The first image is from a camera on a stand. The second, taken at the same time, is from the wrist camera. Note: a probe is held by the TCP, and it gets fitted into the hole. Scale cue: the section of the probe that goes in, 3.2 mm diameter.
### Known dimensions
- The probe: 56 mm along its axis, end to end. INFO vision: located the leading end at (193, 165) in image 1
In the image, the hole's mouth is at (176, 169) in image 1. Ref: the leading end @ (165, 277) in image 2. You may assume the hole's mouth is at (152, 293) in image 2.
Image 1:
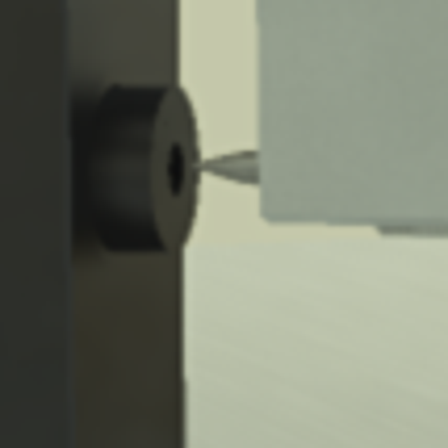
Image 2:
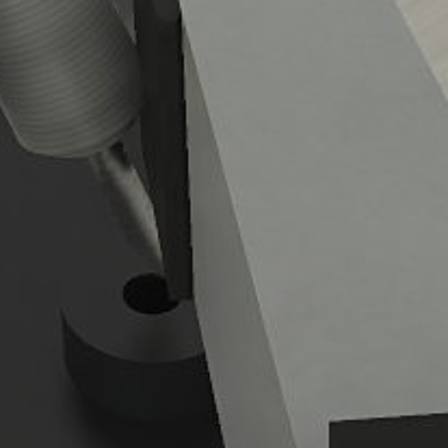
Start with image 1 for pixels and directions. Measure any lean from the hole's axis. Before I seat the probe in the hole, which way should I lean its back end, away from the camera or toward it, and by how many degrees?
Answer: Toward the camera, by 19 degrees.
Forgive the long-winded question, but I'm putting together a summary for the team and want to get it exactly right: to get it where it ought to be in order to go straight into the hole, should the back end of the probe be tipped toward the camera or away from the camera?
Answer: Toward
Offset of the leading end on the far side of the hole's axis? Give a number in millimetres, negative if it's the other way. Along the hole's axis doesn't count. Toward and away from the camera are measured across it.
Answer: -1
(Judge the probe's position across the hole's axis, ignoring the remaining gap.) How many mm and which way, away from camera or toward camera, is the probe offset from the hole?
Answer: 1 mm toward the camera.
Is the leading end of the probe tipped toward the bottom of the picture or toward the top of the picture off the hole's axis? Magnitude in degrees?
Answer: up, 2 deg
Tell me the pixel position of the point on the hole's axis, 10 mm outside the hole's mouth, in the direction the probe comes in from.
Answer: (280, 170)
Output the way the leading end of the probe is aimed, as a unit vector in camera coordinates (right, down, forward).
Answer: [-1.00, -0.04, -0.01]
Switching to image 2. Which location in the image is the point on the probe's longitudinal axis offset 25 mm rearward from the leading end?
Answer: (46, 31)
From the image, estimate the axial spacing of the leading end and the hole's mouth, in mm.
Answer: 2 mm
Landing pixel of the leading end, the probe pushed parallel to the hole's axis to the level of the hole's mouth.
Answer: (166, 296)
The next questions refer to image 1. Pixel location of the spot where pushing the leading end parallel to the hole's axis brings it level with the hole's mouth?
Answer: (172, 165)
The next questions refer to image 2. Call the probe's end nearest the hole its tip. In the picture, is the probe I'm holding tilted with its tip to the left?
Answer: No
